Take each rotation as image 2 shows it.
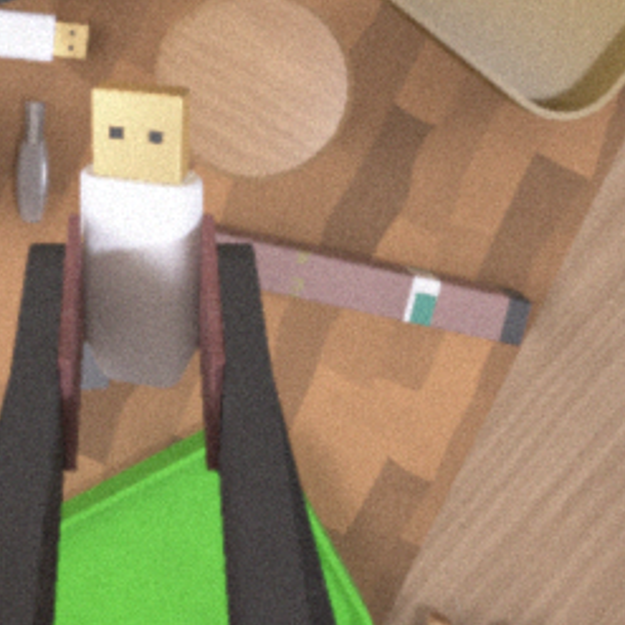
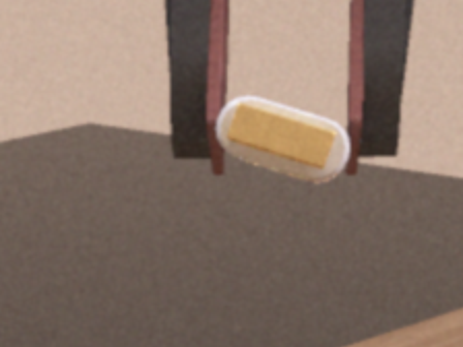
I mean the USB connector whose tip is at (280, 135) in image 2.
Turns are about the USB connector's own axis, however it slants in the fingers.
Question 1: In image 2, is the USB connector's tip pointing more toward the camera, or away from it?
toward

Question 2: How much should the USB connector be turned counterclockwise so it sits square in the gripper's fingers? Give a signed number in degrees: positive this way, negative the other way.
18

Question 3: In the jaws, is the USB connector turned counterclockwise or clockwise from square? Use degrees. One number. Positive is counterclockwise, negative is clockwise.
-18
